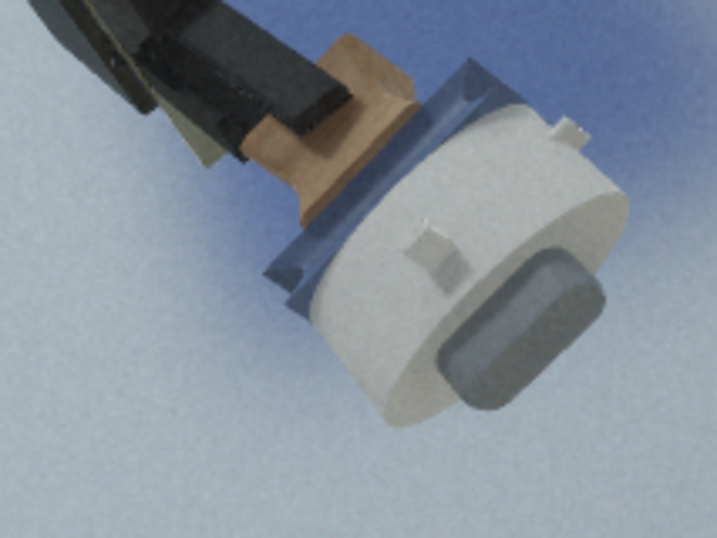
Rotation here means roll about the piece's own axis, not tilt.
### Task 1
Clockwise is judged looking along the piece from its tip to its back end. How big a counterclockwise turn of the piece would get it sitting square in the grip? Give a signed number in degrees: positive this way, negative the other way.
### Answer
-16.3
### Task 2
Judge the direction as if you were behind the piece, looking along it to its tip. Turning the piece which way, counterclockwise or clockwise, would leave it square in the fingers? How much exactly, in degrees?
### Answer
16.3 degrees counterclockwise
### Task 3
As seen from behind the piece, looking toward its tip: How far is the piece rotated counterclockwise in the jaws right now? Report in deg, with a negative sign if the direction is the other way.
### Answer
-16.3
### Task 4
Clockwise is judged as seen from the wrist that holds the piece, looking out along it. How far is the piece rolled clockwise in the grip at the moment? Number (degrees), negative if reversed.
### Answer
16.3
